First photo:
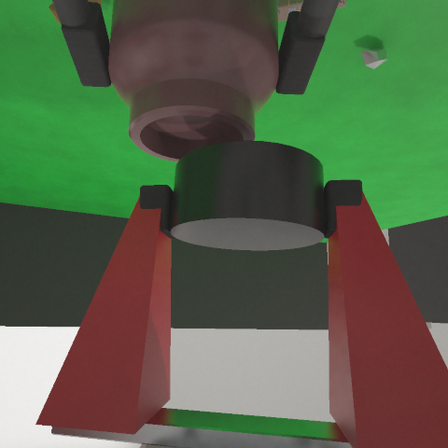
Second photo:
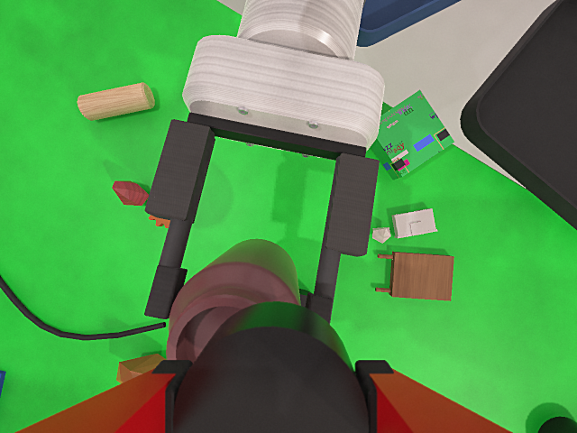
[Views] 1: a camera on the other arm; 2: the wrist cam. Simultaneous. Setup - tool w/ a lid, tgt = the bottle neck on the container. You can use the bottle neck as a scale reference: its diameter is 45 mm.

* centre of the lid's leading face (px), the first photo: (247, 174)
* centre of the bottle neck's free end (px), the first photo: (192, 141)
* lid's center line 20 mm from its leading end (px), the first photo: (245, 230)
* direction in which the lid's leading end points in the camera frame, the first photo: [0.06, -0.98, 0.21]
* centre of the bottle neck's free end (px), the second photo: (224, 354)
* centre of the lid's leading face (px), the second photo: (275, 376)
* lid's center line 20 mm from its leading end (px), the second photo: (270, 418)
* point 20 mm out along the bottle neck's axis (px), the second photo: (210, 388)
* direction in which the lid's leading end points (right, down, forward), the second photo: [0.03, 0.01, 1.00]
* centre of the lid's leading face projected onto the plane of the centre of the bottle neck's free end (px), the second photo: (277, 355)
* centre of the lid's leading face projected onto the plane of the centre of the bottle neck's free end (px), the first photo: (247, 139)
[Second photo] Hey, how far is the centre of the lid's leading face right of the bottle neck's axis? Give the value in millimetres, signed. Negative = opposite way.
19.3
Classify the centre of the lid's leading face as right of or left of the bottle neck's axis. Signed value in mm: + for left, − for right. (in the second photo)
-19.3
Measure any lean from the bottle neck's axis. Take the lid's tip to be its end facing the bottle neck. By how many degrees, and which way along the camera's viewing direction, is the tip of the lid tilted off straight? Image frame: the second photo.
2° away from the camera
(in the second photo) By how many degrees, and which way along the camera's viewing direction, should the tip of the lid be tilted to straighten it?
2° toward the camera
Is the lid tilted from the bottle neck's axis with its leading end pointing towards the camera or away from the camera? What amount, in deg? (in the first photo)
away, 3°
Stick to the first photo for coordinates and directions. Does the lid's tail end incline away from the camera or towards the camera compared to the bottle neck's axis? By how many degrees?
towards, 3°
